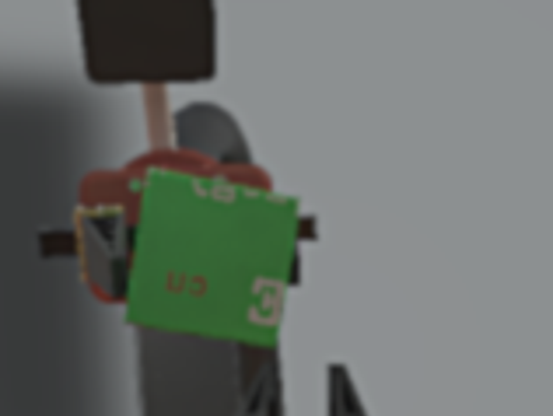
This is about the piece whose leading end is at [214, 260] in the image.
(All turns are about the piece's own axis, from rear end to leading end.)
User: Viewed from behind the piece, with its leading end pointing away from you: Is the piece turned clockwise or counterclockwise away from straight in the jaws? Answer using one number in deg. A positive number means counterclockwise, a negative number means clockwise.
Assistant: 14
